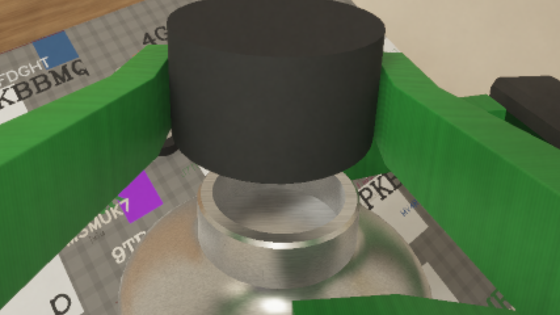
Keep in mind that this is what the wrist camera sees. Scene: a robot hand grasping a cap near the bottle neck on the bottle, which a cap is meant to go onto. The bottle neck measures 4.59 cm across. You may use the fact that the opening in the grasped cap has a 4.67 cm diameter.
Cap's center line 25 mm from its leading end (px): [275, 32]
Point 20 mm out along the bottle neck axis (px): [281, 125]
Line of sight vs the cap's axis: 61°
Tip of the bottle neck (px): [278, 189]
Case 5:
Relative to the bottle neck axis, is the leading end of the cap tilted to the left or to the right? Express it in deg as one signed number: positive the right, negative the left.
0
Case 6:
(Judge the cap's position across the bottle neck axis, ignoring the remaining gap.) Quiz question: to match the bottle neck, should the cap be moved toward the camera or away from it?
Away from it
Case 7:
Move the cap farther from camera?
Yes
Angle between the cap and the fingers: 88°
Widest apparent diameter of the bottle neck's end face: 156 px
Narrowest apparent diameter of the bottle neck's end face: 92 px
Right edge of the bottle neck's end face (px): [356, 192]
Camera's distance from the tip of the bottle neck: 14.2 cm
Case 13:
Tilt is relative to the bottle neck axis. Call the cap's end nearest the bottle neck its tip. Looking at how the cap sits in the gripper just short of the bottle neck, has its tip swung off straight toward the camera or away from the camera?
Its tip has swung 2° away from the camera.
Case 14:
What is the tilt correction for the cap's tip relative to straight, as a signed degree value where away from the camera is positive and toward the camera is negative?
-2°
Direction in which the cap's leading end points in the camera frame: [-0.03, 0.94, 0.33]
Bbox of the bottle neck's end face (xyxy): [200, 150, 356, 242]
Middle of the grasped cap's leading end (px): [272, 124]
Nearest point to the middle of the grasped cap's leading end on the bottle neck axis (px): [281, 114]
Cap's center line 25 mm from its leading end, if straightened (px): [275, 30]
